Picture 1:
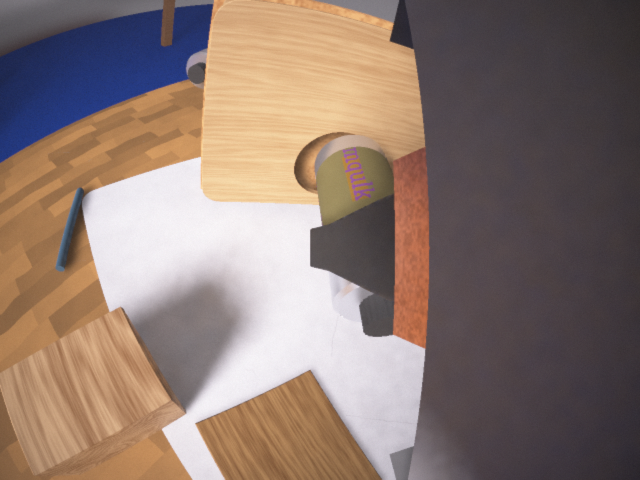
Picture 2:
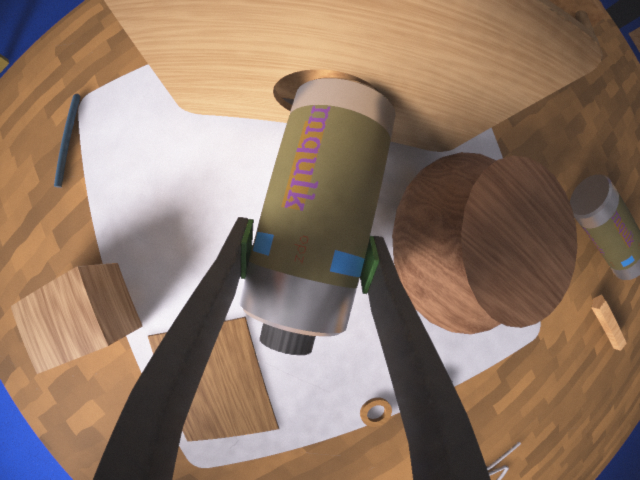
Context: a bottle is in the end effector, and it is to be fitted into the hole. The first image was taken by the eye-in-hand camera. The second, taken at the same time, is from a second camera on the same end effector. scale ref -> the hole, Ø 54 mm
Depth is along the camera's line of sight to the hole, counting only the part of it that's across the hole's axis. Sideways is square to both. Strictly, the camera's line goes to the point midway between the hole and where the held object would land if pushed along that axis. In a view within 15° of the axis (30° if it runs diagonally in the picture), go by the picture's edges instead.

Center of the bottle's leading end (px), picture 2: (346, 103)
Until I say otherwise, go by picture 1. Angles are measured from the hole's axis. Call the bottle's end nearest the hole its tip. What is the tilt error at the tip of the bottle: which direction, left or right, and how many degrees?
Right, 5°
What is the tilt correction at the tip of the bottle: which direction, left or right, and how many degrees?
Left, 5°
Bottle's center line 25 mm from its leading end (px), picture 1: (356, 188)
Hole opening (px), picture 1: (334, 166)
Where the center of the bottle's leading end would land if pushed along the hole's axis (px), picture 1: (348, 160)
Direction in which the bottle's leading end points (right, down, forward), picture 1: [-0.09, -0.79, 0.60]
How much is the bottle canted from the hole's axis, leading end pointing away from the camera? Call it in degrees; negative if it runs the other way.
4
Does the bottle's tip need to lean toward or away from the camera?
It needs to lean toward the camera.
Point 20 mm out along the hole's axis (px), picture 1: (341, 186)
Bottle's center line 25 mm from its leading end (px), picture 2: (334, 151)
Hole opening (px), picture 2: (328, 100)
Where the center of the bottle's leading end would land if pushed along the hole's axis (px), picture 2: (346, 97)
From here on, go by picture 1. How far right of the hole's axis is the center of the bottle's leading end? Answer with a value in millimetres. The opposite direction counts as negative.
10
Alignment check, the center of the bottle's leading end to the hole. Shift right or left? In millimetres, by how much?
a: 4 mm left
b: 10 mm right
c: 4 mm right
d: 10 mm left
d
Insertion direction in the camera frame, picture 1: [-0.19, -0.80, 0.57]
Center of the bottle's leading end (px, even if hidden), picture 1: (349, 163)
